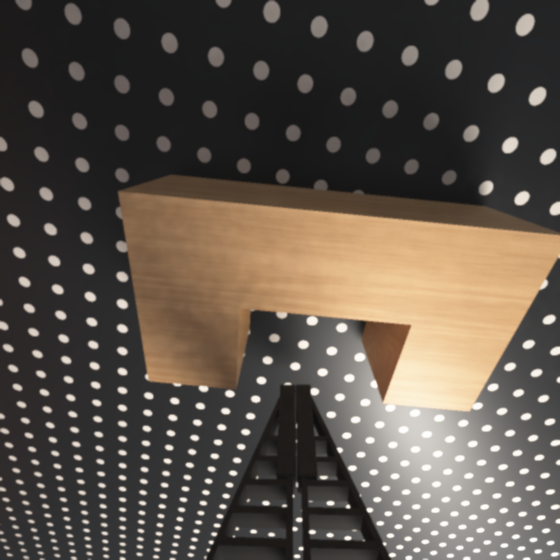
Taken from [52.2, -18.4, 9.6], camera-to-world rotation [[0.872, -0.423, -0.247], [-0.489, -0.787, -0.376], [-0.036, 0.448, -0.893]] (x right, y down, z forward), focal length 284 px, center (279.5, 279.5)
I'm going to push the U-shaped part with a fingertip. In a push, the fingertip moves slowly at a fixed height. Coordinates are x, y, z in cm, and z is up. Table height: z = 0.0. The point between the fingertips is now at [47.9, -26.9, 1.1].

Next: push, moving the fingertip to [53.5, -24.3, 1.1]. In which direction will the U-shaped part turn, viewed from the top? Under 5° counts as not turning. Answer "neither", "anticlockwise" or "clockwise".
anticlockwise
